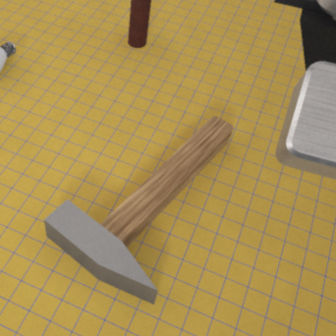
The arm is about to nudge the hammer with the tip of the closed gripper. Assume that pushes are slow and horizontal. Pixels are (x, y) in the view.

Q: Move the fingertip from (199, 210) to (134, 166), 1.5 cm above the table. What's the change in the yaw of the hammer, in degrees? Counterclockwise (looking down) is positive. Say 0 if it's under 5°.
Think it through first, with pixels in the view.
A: In the view, it goes mostly left.
The center of mass is at (102, 240).
The push's line passes above the center of mass.
Pushing left, above the center of mass, turns it counterclockwise.
Answer: 30
